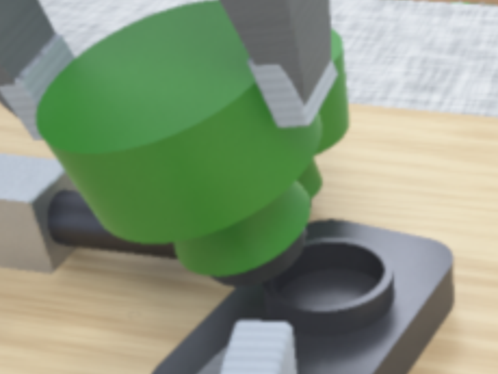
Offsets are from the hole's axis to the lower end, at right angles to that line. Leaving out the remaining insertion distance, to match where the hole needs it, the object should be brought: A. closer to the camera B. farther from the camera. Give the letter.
A
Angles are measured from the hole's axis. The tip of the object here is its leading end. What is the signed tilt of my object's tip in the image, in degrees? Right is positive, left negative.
15°
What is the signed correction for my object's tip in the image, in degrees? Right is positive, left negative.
-15°
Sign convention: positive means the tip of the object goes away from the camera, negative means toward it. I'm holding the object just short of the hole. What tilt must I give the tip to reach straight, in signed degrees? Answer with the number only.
-6
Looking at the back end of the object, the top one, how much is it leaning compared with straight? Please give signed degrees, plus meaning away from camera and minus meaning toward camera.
-6°
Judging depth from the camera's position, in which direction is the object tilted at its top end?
Toward the camera's position
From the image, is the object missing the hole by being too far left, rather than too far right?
Yes
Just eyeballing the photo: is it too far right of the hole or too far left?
It's too far left.
